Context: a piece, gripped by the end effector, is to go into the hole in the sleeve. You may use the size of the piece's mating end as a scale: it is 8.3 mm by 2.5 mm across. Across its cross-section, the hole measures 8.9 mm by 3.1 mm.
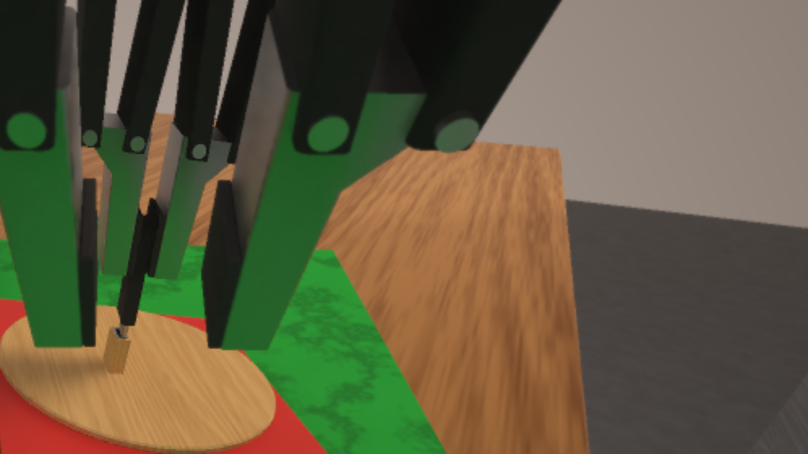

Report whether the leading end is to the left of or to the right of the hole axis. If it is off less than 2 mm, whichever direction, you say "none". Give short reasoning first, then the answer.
Leading end at (122, 332), hole at (120, 333)
Gap along the axis ≈ 0.5 mm
Pushed straight in, it lands at (122, 333)
Its miss has a component of 2.2 px right
Scale that way ≈ 2.46 px/mm
Offset = 2.2 / 2.46 = 0.9 mm
So: none
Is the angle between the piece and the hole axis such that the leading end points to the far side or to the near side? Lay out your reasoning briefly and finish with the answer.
Leading end at (122, 332)
30 mm back along its center line: (135, 264)
If it were straight, that would be at (139, 262)
The difference has a component of 2.7 px to the near side
At about 0.82 px/mm, that's 2.7 / 0.82 = 3.3 mm
Its back end leans asin(3.3 / 30) = 6° that way, so its leading end points to the far side
So: far side
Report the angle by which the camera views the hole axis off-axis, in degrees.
66
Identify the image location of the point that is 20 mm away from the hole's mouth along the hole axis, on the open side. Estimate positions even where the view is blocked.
(130, 287)
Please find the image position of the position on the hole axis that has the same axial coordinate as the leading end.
(120, 331)
